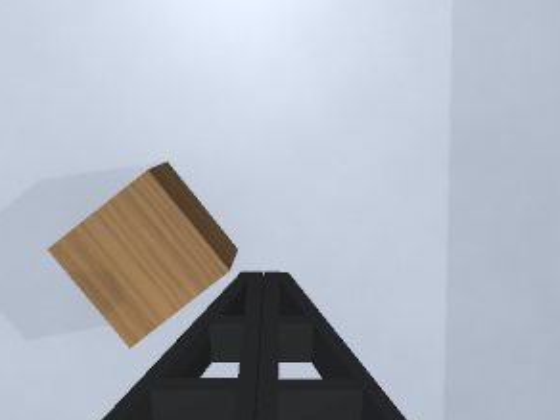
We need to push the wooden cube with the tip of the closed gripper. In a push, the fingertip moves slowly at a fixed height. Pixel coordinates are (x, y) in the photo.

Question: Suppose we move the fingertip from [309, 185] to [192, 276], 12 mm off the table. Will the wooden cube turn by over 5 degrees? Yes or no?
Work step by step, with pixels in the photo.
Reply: In the photo, it goes mostly left.
The center of mass is at [149, 249].
The push's line passes below the center of mass.
Pushing left, below the center of mass, turns it clockwise.
Answer: Yes
